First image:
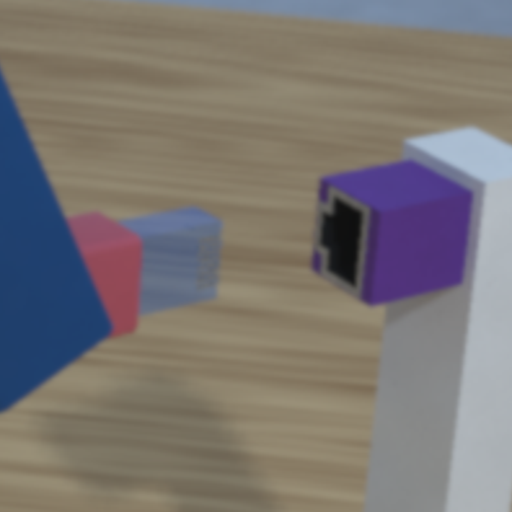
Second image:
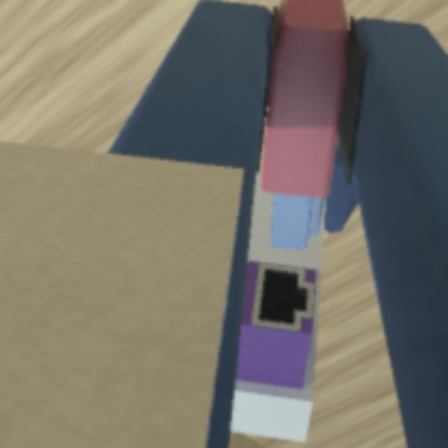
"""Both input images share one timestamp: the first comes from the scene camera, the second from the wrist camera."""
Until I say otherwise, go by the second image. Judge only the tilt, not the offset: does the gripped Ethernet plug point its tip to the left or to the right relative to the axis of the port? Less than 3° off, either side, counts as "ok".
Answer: ok

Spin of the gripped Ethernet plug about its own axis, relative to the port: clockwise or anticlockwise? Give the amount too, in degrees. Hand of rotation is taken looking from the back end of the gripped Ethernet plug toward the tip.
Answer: Anticlockwise, 2°

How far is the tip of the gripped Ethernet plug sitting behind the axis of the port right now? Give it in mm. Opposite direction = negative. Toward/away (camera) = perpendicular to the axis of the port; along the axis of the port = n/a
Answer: -3

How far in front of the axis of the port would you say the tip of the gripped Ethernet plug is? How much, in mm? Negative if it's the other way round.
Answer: 3
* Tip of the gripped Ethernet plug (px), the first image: (206, 251)
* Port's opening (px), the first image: (344, 241)
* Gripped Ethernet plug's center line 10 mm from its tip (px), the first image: (148, 264)
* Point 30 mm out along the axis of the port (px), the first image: (178, 279)
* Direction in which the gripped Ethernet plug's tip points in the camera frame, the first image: [0.77, -0.11, 0.62]
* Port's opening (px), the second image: (279, 296)
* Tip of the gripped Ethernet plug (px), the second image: (289, 223)
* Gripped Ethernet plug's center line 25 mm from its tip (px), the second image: (300, 124)
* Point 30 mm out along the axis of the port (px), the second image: (294, 192)
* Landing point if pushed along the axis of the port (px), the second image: (276, 310)
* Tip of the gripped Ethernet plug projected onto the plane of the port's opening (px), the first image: (347, 220)

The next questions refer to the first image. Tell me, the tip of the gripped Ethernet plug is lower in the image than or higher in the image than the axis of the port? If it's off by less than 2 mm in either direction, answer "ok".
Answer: Higher

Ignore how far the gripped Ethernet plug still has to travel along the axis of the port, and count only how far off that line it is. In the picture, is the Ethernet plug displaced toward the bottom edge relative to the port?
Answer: No
